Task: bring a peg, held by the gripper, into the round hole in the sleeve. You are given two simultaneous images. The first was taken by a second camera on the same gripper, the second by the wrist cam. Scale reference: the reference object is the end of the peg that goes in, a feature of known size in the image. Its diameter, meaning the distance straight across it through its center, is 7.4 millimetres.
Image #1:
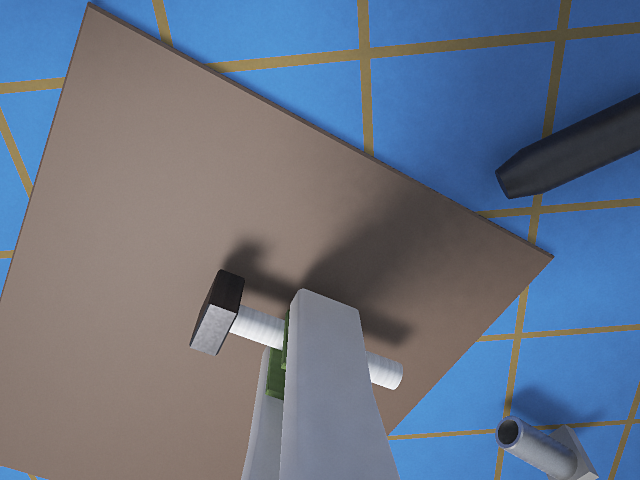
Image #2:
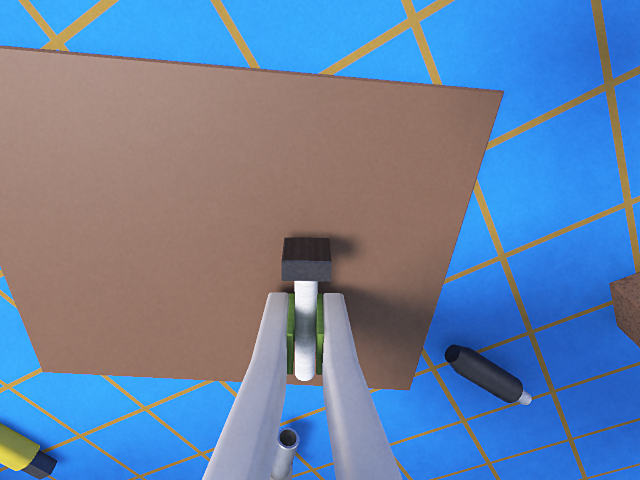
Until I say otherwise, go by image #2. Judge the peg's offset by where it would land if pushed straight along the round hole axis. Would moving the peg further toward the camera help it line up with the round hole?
No

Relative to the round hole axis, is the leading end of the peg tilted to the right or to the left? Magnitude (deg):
11° right

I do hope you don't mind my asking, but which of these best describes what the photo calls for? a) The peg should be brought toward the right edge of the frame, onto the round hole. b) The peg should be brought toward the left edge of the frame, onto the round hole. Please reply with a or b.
a

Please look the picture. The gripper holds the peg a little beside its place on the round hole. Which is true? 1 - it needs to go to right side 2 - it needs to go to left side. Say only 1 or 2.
1
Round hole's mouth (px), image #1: (508, 431)
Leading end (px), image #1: (395, 376)
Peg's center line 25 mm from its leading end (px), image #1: (313, 346)
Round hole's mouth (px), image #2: (288, 437)
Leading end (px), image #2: (304, 372)
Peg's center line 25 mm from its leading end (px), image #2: (305, 322)
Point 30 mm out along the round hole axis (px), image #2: (301, 393)
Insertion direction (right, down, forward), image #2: [-0.21, 0.85, 0.49]
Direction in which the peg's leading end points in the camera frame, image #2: [-0.02, 0.87, 0.50]
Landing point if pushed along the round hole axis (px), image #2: (284, 440)
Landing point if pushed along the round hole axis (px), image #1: (506, 438)

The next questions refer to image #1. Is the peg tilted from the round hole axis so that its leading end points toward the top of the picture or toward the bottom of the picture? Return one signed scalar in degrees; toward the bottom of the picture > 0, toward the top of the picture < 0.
-9

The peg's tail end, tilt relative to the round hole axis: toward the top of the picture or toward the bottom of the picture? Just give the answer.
Down

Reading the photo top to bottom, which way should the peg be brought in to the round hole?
Toward the top

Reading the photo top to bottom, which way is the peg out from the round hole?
Toward the bottom

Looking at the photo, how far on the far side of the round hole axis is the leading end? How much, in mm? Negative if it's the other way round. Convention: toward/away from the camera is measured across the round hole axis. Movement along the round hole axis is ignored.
-1
